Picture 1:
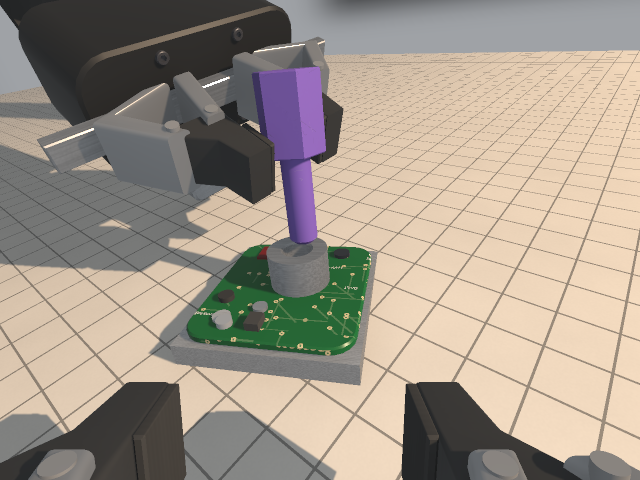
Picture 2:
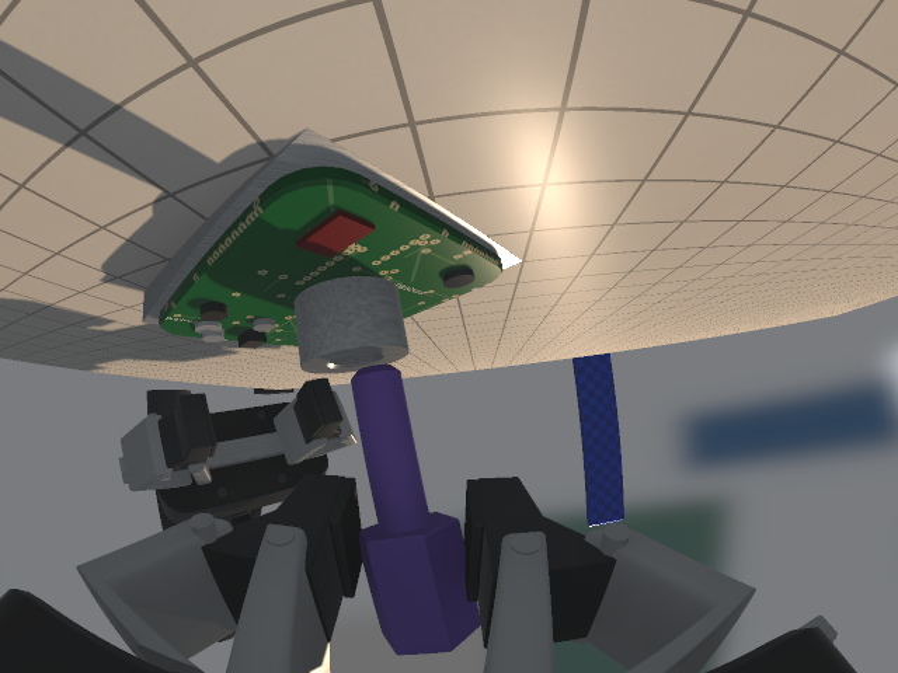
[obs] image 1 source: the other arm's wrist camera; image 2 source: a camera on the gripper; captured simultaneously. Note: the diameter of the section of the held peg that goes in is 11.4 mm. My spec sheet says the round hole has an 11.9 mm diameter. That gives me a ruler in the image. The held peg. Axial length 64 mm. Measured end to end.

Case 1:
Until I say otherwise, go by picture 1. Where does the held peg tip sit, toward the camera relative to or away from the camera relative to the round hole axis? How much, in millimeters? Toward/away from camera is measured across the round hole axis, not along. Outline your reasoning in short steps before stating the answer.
Picture 1: tip at (304, 240), round hole at (296, 248)
Picture 2: tip at (374, 368), round hole at (355, 361)
Let g be the gap along the axis, d the offset away from picture 1's camera, and s the offset to the right in picture 1
s ≈ 3.4 mm
In picture 1 it looks 3.2 mm out along the axis: 0.89 g + 0.46 d - 0.01 s = 3.2
In picture 2 it looks 2.3 mm out along the axis: 0.98 g - 0.18 d + 0.09 s = 2.3
Solving: g = 2.5 mm, d = 2.3 mm
Answer: Away, 2.3 mm
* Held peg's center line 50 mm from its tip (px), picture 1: (289, 112)
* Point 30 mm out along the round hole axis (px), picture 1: (288, 177)
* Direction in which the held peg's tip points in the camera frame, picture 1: [0.08, 0.89, 0.44]
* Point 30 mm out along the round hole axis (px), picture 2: (379, 493)
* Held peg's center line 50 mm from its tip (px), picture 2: (418, 583)
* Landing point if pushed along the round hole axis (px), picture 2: (372, 358)
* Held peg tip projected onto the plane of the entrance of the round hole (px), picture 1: (304, 245)
